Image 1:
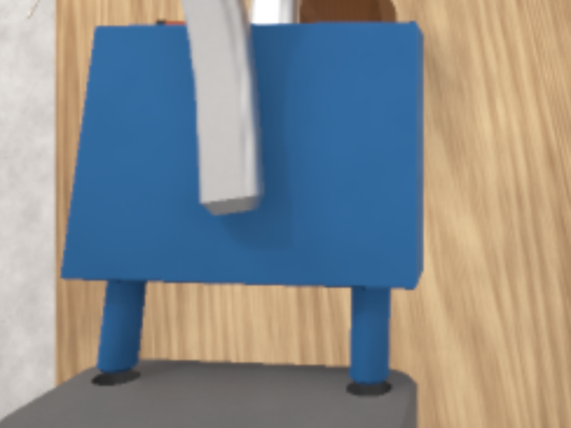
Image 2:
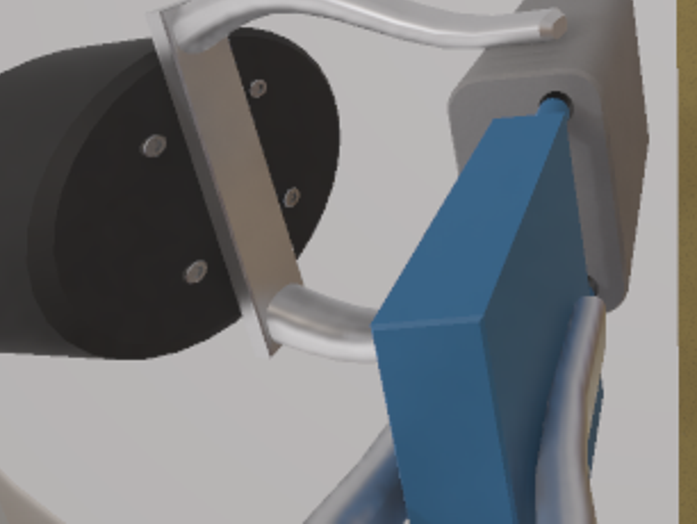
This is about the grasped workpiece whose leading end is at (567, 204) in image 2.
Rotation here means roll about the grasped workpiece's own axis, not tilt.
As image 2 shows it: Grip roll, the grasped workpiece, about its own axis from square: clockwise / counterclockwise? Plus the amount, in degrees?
Counterclockwise, 5°

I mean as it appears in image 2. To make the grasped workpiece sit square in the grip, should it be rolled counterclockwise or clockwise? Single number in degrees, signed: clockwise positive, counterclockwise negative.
5

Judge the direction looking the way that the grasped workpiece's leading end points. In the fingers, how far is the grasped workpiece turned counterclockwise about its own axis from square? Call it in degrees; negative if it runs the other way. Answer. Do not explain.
5
